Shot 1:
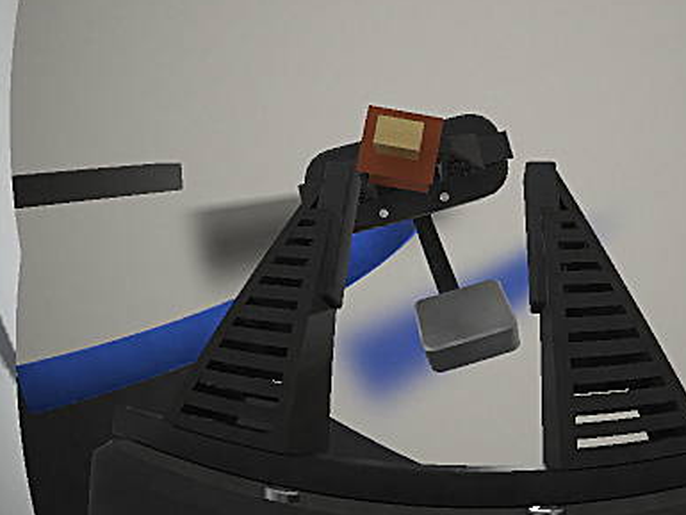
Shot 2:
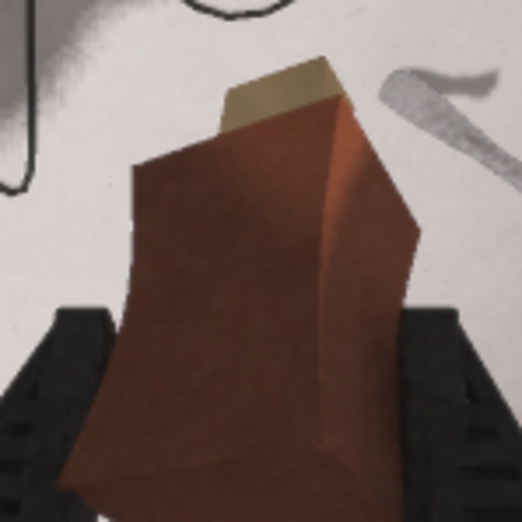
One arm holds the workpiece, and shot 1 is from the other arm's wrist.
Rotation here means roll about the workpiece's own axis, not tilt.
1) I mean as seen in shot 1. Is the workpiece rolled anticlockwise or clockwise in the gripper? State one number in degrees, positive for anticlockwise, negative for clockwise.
-24.6

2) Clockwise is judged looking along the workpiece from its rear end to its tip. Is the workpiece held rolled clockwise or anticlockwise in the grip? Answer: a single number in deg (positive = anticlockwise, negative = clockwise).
24.6
